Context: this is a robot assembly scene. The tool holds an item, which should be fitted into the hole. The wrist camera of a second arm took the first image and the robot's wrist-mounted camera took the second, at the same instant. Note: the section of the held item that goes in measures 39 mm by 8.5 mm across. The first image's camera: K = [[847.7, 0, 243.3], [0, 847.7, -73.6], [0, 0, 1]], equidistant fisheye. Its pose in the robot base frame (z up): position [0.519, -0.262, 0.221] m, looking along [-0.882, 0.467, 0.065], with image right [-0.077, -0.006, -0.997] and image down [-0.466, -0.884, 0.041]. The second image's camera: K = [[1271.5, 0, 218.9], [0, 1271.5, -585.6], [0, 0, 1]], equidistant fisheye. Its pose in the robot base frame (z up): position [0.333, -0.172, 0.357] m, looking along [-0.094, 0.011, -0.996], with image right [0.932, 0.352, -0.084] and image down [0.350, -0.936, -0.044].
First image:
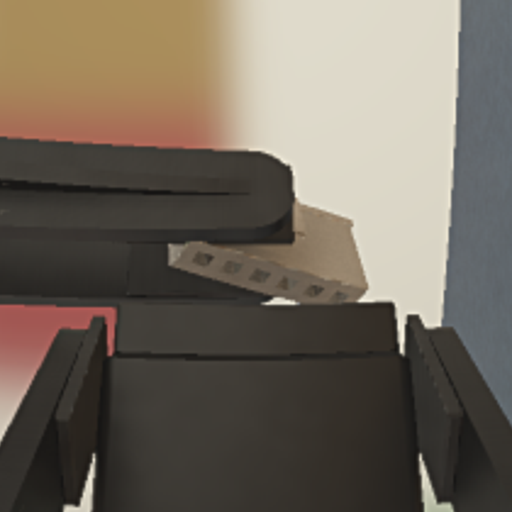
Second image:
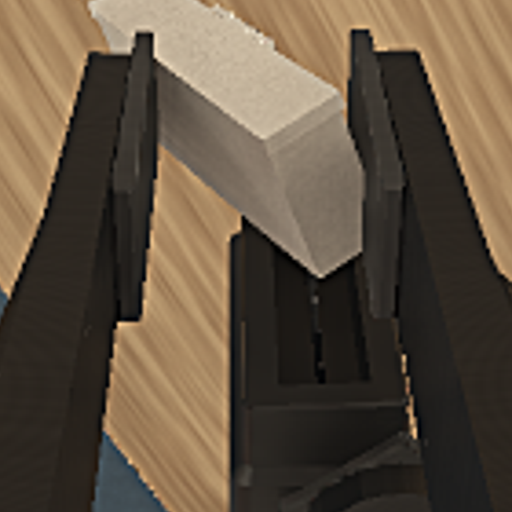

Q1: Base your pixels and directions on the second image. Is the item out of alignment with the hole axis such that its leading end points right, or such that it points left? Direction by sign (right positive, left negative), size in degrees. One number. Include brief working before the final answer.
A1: Leading end at (256, 182)
20 mm back along its center line: (201, 49)
If it were straight, that would be at (256, 32)
The difference has a component of 54.5 px left
At about 9.38 px/mm, that's 54.5 / 9.38 = 5.8 mm
Its tail end leans asin(5.8 / 20) = 17° that way, so its leading end points right
Answer: 17
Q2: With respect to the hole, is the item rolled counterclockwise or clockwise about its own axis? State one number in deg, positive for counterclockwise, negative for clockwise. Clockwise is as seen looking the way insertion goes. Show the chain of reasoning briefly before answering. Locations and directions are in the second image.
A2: Across its leading end, its midline runs from (225, 201) to (286, 163)
Matched to the hole, that would run from (220, 191) to (292, 173)
So it's rolled about 30° counterclockwise
Answer: 30
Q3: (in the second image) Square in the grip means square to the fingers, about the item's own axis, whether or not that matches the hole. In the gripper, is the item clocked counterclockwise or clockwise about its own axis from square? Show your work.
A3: Across its leading end, its midline runs from (225, 201) to (286, 163)
Square in the fingers, that would run from (220, 191) to (292, 174)
So it's rolled about 31° counterclockwise
Answer: Counterclockwise
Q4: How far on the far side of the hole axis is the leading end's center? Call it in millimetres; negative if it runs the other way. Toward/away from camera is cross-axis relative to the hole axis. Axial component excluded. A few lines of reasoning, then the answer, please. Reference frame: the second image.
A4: The second image: leading end at (256, 182), hole at (314, 274)
The first image: leading end at (273, 280), hole at (255, 321)
Let g be the gap along the axis, d the offset away from the second image's camera, and s the offset to the right in the second image
s ≈ -6.8 mm
In the second image it looks 10.8 mm out along the axis: 0.79 g + 0.61 d + 0.02 s = 10.8
In the first image it looks 3.4 mm across the axis (right is positive): 1.0 d - 0.03 s = 3.4
Solving: g = 11.4 mm, d = 3.2 mm
Answer: 3.2
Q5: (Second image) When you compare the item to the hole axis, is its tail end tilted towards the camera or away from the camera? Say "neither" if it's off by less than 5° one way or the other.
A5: Towards
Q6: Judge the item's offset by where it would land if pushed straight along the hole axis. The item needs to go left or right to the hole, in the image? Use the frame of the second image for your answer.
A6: Right
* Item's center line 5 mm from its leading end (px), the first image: (269, 261)
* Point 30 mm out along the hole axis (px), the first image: (254, 179)
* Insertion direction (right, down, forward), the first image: [0.00, 0.66, -0.75]
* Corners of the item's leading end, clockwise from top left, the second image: (148, 134), (204, 102), (387, 235), (321, 280)
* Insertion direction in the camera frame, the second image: [0.01, 1.00, -0.02]
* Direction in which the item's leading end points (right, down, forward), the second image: [0.30, 0.95, 0.08]
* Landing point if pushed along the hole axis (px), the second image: (255, 258)
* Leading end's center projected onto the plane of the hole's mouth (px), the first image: (274, 334)
